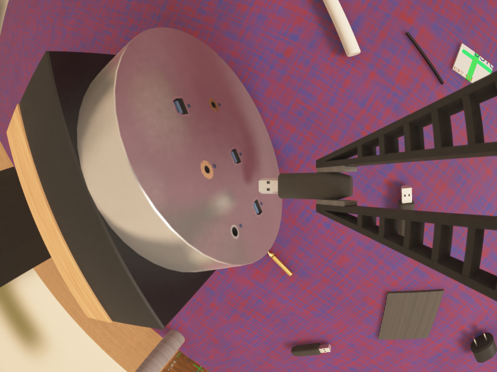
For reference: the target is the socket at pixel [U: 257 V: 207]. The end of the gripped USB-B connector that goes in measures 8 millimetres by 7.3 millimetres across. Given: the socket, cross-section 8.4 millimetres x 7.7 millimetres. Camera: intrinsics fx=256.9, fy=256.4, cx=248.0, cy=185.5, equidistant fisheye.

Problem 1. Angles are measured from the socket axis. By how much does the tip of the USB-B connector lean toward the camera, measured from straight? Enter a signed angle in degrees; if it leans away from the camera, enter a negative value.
-6°
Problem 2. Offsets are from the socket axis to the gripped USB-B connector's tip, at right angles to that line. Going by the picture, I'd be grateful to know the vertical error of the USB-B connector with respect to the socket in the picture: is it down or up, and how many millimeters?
Up, 10.7 mm
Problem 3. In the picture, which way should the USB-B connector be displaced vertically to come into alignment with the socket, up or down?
Down
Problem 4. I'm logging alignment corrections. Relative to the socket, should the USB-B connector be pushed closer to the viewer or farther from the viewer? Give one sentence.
It should be pushed farther from the viewer.
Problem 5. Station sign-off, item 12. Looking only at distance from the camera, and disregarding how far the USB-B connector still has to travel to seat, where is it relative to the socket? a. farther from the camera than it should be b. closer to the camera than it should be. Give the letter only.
b
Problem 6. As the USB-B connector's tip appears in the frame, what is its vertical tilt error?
Tip tilted up
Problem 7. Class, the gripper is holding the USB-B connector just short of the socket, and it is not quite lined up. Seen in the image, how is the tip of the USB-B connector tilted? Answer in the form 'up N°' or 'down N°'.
up 16°
